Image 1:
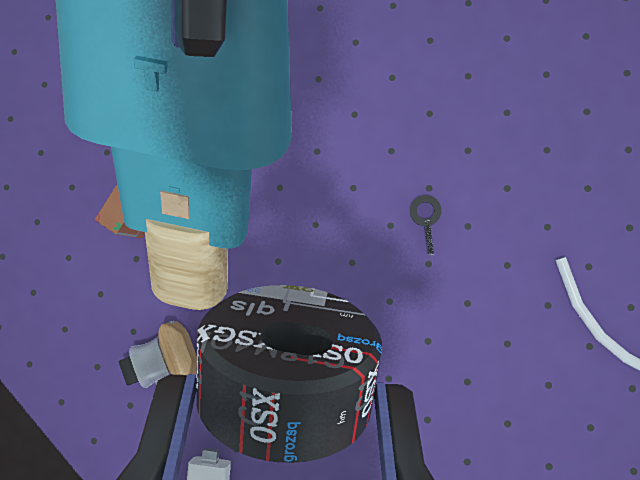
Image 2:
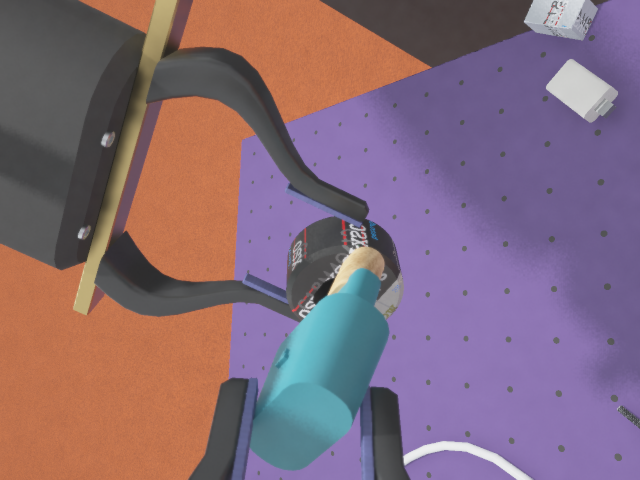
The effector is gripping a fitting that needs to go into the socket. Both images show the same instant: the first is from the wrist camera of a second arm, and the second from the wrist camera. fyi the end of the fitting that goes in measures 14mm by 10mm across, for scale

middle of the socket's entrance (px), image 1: (296, 337)
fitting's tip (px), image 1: (189, 287)
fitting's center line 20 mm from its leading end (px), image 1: (185, 205)
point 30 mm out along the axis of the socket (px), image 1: (311, 194)
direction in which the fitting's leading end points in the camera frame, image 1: [-0.12, 0.73, 0.67]
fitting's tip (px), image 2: (363, 265)
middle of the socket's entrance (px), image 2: (332, 294)
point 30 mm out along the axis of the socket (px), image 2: (337, 368)
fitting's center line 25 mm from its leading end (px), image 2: (341, 318)
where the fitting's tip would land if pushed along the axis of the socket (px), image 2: (360, 245)
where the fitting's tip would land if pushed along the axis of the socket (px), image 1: (189, 331)

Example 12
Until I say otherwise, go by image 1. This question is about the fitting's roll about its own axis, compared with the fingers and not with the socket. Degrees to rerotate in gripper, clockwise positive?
-30°

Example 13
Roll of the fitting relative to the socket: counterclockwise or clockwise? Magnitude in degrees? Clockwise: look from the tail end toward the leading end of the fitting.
1° clockwise

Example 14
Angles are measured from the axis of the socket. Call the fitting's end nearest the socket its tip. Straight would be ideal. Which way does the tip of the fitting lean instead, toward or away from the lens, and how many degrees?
Away from the lens, 19°

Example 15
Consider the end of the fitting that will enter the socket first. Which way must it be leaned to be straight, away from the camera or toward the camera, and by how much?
Toward the camera, 19°

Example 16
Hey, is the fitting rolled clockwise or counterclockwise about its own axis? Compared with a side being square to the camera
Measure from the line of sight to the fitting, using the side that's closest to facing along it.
clockwise

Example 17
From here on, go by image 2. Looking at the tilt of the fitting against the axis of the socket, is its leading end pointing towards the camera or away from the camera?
away

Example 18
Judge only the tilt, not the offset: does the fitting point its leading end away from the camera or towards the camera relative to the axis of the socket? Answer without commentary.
away

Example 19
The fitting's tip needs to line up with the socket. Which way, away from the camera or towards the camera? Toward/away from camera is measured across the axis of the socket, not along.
away

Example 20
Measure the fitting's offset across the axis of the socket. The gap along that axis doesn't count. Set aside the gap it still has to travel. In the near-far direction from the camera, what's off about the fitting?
It's too near the camera.
